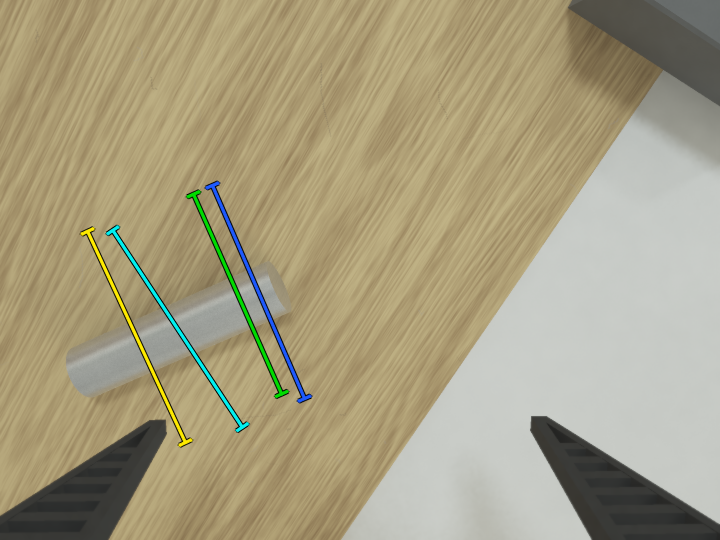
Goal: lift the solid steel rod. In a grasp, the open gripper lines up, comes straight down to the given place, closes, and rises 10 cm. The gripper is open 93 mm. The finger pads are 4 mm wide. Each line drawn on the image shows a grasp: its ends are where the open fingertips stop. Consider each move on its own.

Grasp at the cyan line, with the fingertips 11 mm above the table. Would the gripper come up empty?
No

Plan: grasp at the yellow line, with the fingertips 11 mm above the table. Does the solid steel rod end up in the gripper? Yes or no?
Yes
